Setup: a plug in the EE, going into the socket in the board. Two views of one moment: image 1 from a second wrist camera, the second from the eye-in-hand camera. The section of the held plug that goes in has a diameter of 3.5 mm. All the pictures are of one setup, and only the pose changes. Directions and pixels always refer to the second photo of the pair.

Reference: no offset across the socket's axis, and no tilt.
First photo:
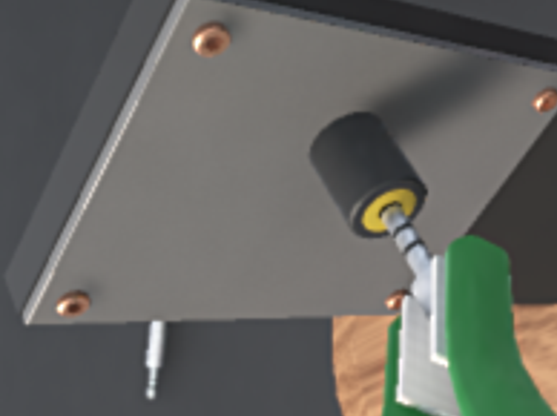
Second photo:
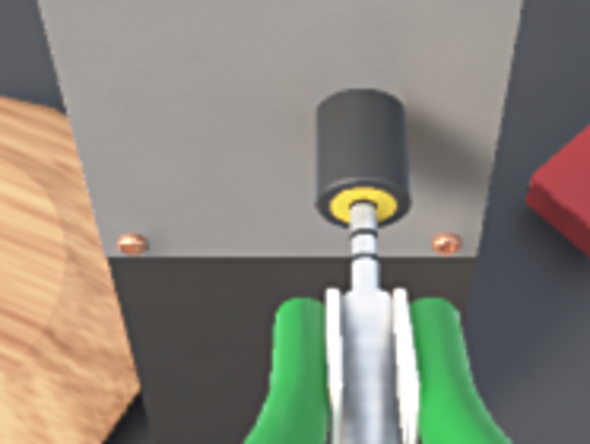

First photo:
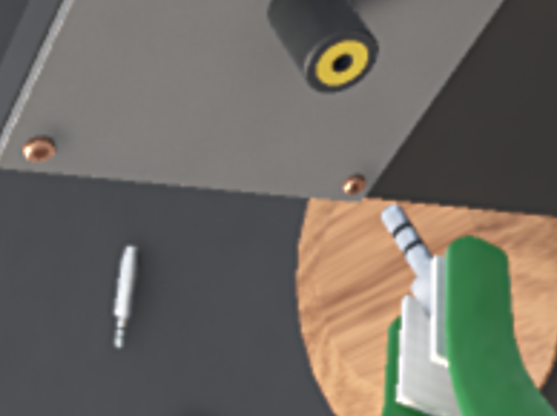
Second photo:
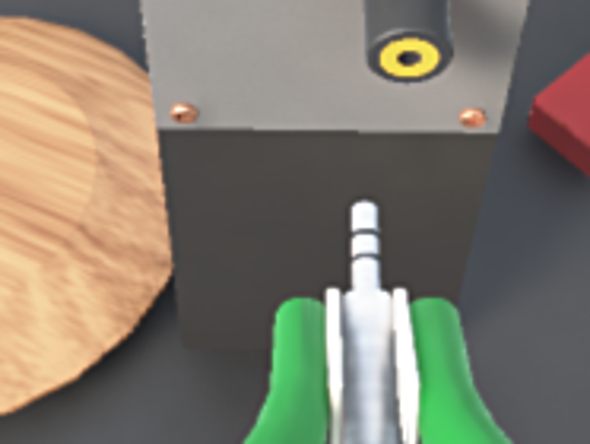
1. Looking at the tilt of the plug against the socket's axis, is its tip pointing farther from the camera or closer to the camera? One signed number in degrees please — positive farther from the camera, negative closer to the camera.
0

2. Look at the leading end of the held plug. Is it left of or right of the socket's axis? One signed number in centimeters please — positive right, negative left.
-0.74

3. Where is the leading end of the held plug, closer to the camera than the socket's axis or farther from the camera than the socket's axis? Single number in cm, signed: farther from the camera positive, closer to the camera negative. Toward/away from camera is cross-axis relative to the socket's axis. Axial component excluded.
-0.08

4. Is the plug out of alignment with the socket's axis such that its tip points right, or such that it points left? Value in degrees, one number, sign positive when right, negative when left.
0
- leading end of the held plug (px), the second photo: x=364, y=206

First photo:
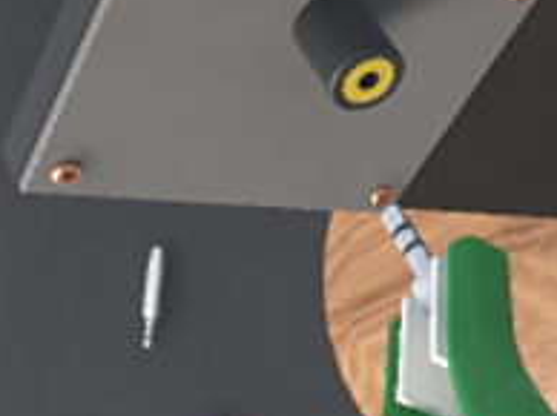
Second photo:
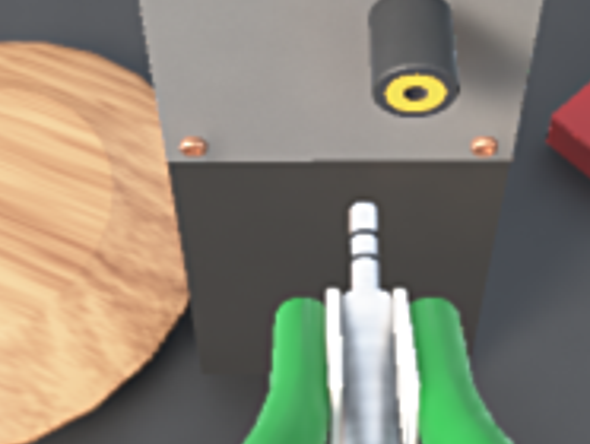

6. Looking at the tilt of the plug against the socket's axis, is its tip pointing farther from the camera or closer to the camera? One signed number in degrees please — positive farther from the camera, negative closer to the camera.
0

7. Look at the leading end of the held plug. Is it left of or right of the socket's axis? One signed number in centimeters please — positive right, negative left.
-0.82

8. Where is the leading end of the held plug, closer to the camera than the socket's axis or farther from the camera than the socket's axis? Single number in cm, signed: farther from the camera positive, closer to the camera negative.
-0.30

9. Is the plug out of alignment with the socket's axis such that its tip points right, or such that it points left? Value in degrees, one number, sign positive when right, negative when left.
0
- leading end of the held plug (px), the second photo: x=363, y=207

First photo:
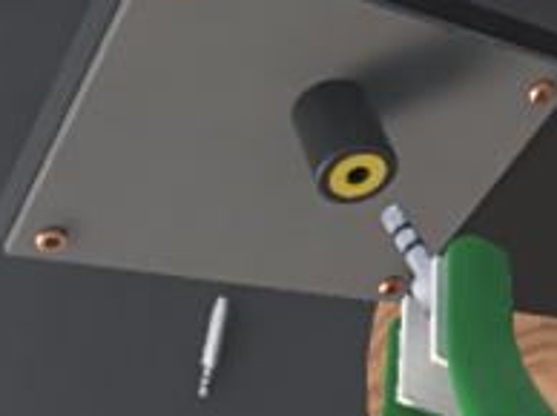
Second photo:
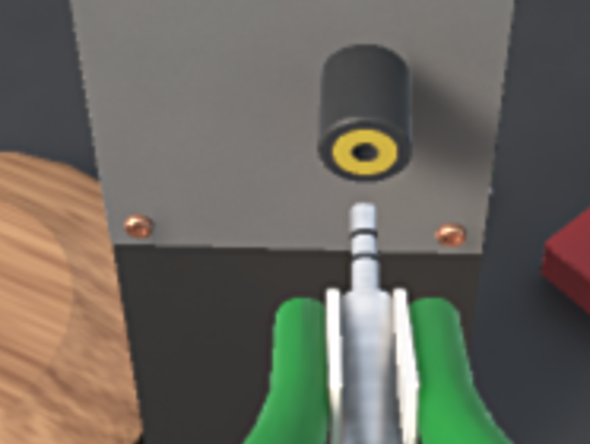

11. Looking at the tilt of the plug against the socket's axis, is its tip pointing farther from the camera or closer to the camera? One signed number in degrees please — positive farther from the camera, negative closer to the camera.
-9

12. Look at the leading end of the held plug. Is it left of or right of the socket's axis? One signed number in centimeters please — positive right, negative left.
-0.02

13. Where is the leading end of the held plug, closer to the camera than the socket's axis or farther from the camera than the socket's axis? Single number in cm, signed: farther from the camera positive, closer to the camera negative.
0.36

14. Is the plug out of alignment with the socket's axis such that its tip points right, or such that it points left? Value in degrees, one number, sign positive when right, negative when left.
-2
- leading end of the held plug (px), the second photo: x=363, y=207
